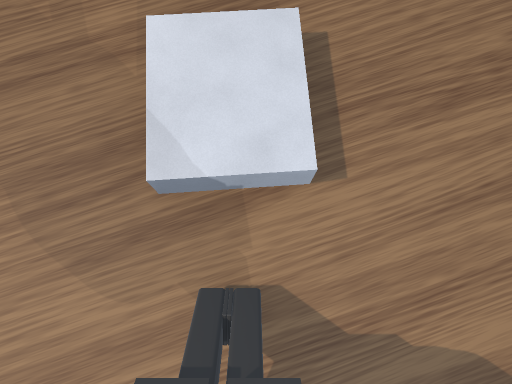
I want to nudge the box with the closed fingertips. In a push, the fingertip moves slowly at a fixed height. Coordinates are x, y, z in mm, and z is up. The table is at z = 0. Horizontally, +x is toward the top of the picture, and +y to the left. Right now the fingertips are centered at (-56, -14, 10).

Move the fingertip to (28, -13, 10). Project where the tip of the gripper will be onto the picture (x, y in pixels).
(230, 130)

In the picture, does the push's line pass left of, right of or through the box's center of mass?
Through it

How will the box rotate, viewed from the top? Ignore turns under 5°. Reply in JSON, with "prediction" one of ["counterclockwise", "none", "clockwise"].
{"prediction": "none"}
